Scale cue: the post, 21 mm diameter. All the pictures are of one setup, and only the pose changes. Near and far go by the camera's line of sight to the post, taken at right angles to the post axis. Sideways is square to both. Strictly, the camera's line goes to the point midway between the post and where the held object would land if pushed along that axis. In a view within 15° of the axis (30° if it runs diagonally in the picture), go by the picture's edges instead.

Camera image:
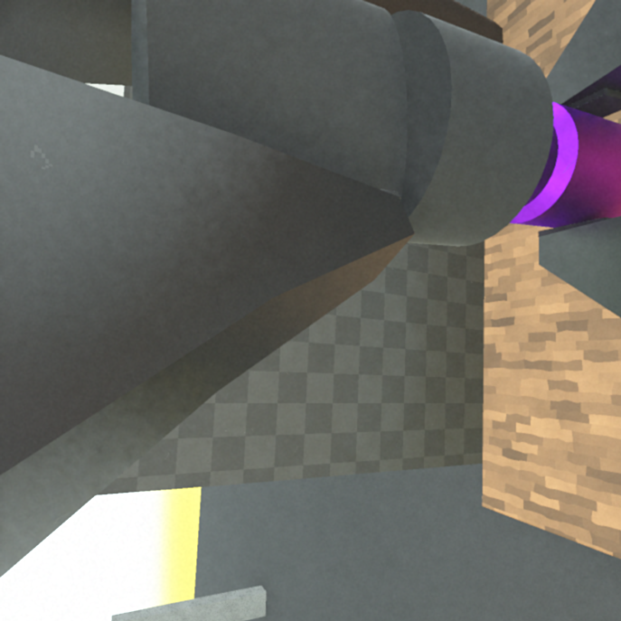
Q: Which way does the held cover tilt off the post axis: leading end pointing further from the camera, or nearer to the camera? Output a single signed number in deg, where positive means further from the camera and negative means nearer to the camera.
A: 0
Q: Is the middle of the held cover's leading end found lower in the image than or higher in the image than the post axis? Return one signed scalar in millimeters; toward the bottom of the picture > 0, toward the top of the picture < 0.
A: 0
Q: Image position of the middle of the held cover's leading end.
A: [470, 153]
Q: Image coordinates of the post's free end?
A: [514, 162]
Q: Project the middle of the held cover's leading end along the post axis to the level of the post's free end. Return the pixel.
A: [514, 162]
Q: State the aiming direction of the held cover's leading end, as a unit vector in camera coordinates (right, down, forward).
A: [0.88, -0.03, 0.48]

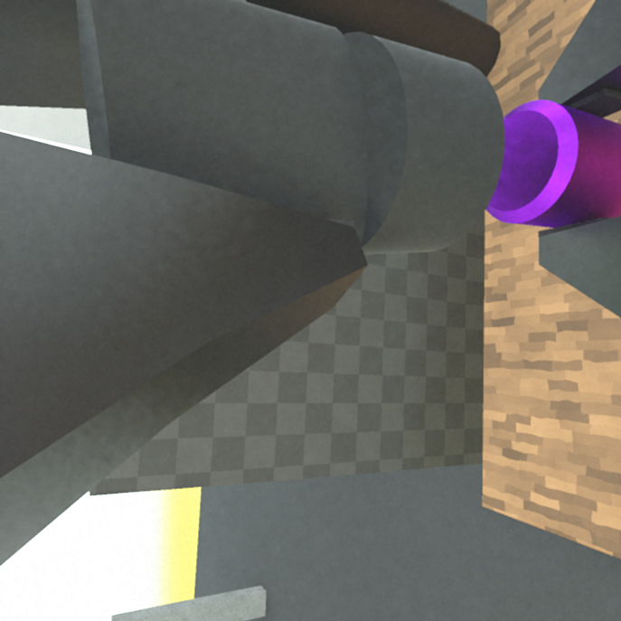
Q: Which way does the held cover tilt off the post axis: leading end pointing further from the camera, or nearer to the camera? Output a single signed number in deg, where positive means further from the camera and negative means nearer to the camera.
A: +5
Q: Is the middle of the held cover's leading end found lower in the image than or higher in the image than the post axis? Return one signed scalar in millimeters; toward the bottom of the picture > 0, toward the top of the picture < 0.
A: +3
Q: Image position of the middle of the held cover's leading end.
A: [428, 161]
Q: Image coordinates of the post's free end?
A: [514, 162]
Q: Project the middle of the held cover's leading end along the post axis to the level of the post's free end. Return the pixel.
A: [491, 173]
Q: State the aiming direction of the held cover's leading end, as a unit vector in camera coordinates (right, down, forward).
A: [0.84, -0.11, 0.53]
